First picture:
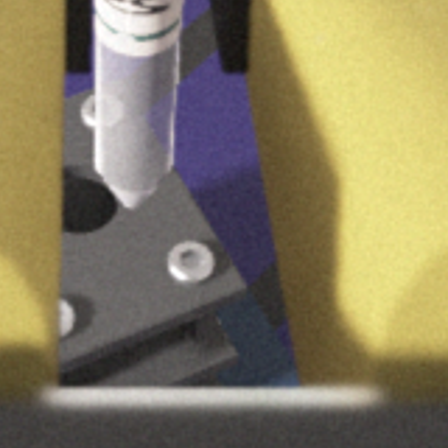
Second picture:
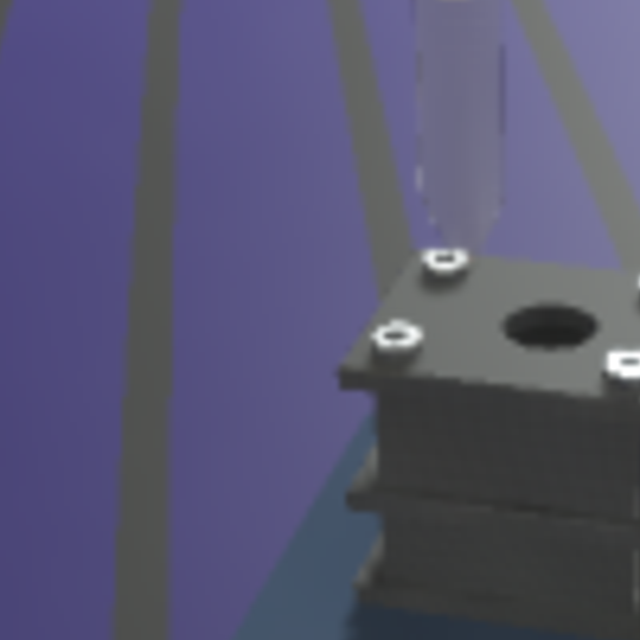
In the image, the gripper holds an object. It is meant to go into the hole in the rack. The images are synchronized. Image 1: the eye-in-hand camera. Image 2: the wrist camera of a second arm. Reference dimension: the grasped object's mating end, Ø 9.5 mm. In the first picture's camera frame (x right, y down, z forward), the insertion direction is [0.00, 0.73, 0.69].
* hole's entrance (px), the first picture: (78, 198)
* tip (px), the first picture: (132, 200)
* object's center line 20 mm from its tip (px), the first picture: (135, 102)
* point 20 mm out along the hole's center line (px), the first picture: (77, 106)
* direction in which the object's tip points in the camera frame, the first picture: [0.00, 0.73, 0.69]
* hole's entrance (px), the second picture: (550, 326)
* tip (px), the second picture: (465, 263)
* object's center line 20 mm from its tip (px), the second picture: (461, 103)
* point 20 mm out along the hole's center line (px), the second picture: (550, 172)
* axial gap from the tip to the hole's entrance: 9.1 mm
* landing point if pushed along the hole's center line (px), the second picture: (467, 332)
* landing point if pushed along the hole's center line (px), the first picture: (130, 240)
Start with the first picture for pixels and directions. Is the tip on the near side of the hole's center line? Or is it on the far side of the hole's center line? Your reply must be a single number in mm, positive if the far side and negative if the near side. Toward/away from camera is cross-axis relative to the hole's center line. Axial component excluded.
-6.6
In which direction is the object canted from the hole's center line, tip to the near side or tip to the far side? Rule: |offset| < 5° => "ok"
ok
